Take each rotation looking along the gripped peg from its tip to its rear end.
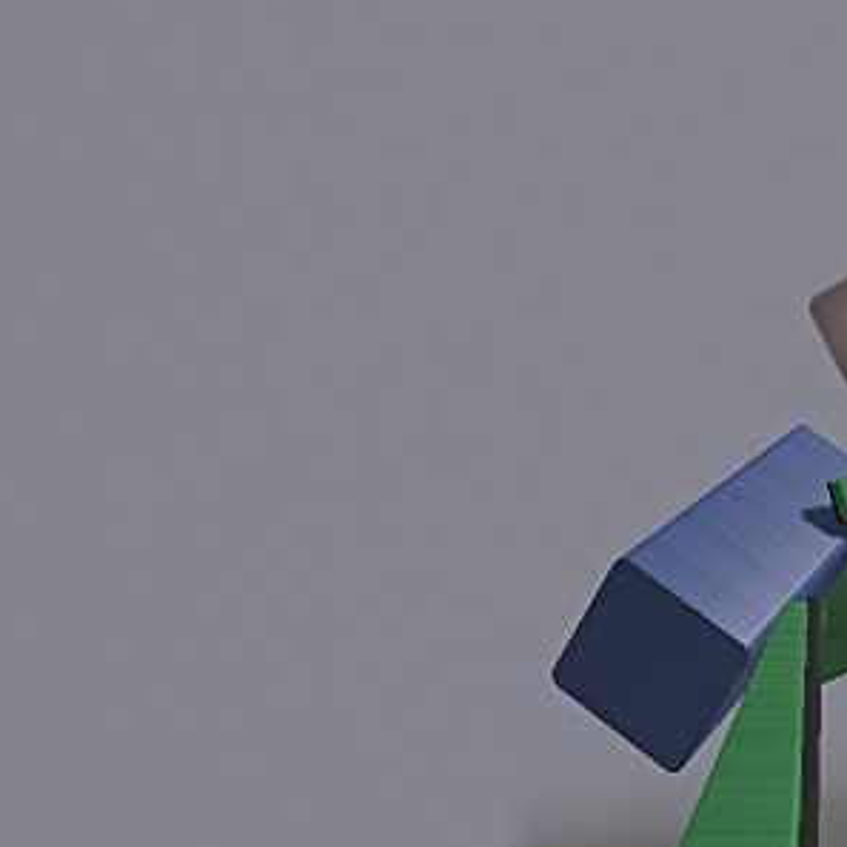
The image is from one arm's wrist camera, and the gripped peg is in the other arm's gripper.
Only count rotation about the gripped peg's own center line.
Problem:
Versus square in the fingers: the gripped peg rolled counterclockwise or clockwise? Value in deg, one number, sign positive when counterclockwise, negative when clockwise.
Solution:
+29
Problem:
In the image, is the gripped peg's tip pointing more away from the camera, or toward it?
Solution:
toward
